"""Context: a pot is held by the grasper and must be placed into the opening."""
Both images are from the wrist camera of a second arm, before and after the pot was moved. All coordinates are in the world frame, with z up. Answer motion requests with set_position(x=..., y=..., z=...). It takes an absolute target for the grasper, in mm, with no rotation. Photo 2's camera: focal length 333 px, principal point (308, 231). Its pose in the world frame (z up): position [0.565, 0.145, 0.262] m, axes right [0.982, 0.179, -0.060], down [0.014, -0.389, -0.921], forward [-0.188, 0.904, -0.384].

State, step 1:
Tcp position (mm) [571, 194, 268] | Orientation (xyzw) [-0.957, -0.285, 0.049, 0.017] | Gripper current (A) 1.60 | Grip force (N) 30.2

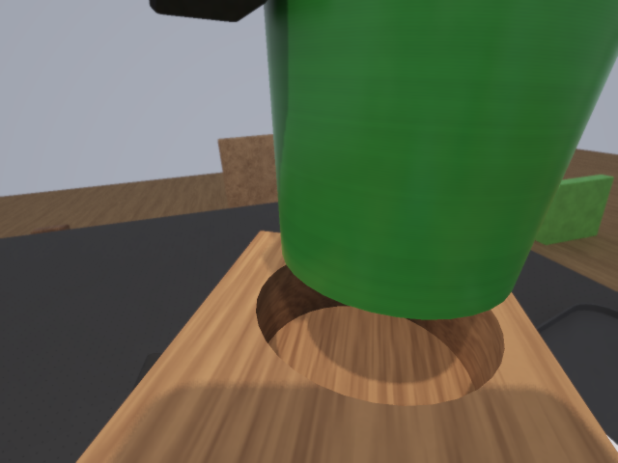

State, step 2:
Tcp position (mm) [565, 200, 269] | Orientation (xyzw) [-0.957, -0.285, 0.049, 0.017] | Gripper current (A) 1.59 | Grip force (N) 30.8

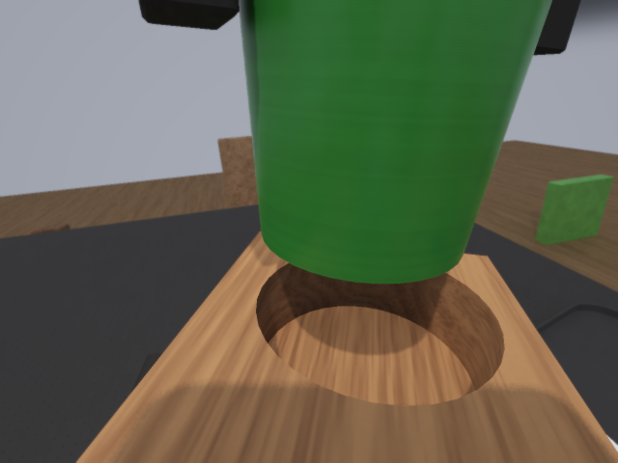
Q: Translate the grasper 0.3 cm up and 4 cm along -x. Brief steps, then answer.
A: Now at [565, 200, 269]
Move by [-40, 0, 3]
x: 565 - 40 = 525
y: 200 + 0 = 200
z: 269 + 3 = 272
Final answer: set_position(x=525, y=200, z=272)

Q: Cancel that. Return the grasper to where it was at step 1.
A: set_position(x=571, y=194, z=268)
